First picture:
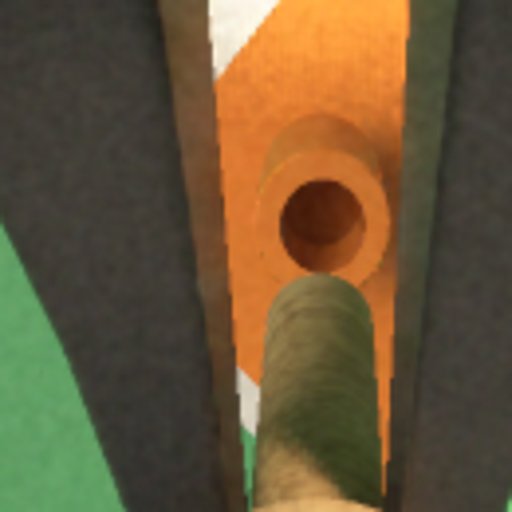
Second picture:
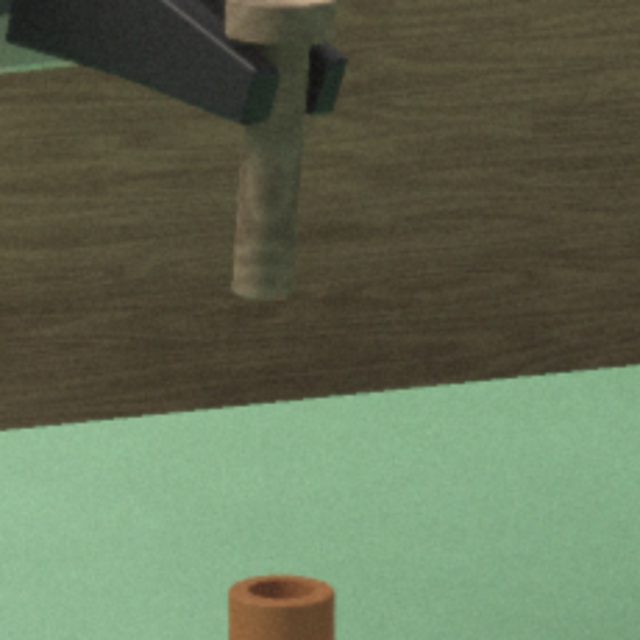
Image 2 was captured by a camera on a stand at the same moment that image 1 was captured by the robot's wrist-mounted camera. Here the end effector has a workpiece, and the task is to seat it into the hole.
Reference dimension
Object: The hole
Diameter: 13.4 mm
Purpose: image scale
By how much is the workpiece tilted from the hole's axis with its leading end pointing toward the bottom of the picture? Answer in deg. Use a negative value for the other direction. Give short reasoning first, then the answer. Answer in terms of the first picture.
Leading end at (319, 325)
30 mm back along its center line: (318, 467)
If it were straight, that would be at (322, 428)
The difference has a component of 40.7 px toward the bottom of the picture
At about 10.81 px/mm, that's 40.7 / 10.81 = 3.8 mm
Its back end leans asin(3.8 / 30) = 7° that way, so its leading end points toward the top of the picture
Answer: -7

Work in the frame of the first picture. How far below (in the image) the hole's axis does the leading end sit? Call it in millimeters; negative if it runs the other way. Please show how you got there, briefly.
Leading end at (319, 325), hole at (322, 227)
Gap along the axis ≈ 61.6 mm
Pushed straight in, it lands at (316, 204)
Its miss has a component of 23.3 px toward the top of the picture
Scale that way ≈ 7.16 px/mm
Offset = 23.3 / 7.16 = 3.3 mm
Answer: -3.3
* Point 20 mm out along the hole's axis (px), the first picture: (324, 260)
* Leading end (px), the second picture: (262, 294)
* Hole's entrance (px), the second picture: (281, 589)
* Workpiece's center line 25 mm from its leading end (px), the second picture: (270, 172)
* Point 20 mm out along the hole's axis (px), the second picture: (279, 495)
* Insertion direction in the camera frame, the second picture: [0.06, 0.97, 0.22]
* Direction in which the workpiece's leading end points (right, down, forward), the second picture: [0.01, 0.94, 0.33]
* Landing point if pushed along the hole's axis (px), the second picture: (266, 586)

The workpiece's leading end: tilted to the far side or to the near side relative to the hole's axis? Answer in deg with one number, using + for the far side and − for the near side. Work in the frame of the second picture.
+6

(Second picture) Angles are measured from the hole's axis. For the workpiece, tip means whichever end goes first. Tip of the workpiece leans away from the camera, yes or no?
Yes
